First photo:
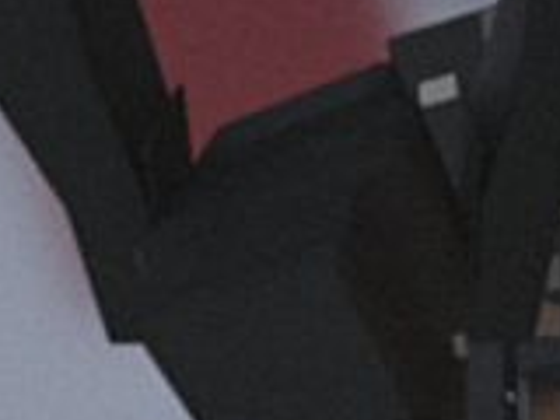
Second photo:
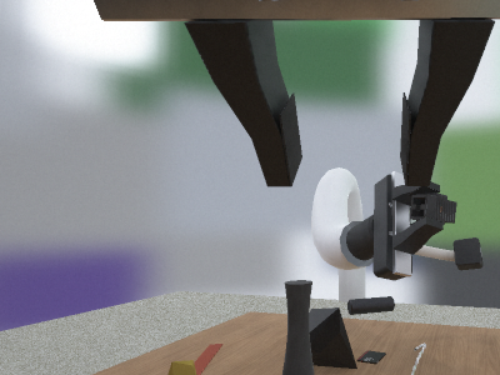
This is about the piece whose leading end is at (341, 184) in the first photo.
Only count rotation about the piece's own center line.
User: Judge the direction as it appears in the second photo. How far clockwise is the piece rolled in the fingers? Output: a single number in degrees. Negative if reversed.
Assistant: 23

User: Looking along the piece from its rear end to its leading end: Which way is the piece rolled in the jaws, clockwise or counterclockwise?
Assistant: counterclockwise
